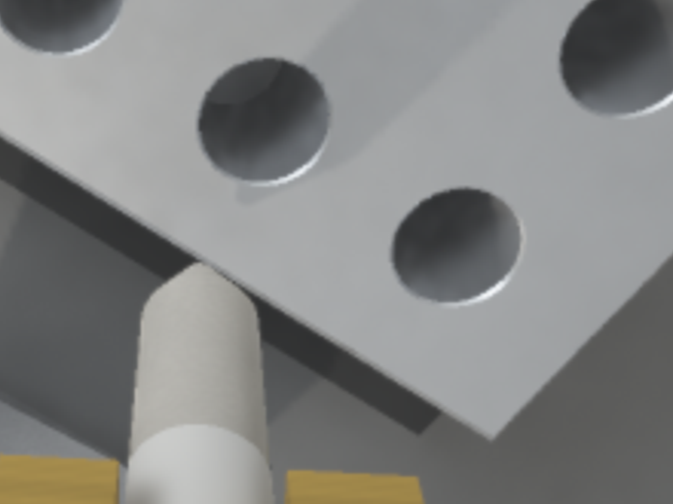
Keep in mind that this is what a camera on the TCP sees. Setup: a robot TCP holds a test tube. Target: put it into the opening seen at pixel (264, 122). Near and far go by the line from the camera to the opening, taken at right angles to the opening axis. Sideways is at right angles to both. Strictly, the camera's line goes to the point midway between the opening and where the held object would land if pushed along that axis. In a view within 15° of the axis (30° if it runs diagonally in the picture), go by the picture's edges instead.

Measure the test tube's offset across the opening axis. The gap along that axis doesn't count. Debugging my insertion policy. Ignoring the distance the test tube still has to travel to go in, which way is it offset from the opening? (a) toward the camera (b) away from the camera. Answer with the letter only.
b
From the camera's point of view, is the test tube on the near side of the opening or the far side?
The far side.
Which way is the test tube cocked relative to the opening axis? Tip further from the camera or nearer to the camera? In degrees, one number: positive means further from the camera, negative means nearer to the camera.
-3
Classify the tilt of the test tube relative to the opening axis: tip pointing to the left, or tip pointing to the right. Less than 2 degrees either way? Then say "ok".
right
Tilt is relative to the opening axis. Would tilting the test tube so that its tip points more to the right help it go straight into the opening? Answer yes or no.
no
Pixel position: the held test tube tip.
(199, 274)
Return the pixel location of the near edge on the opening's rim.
(245, 63)
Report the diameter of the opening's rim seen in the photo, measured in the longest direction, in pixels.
133 px
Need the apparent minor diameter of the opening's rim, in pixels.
120 px
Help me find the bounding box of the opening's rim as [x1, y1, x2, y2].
[199, 59, 330, 182]
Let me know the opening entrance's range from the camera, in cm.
15.4 cm
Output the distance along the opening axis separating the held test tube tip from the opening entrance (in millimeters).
9 mm
